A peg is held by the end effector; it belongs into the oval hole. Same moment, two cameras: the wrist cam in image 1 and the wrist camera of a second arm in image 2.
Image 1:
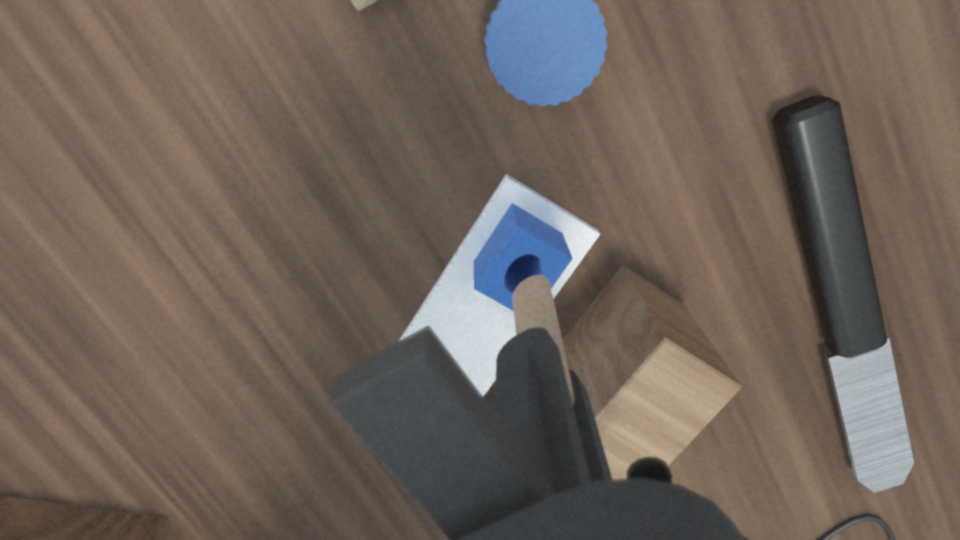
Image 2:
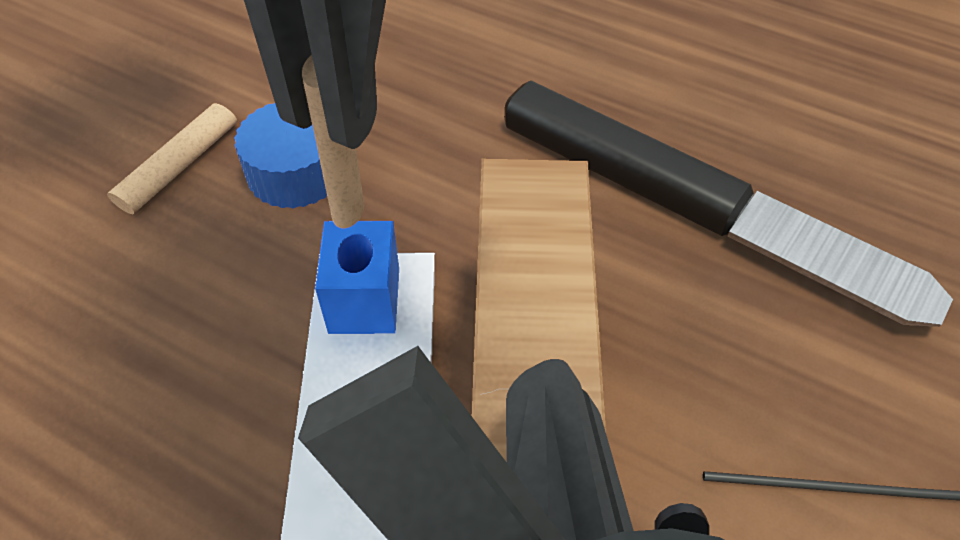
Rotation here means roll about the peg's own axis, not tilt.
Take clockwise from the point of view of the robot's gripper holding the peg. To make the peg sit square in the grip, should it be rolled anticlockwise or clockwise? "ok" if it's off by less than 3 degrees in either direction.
Clockwise
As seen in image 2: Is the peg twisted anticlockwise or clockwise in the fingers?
Anticlockwise
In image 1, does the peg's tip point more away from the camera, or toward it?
Away
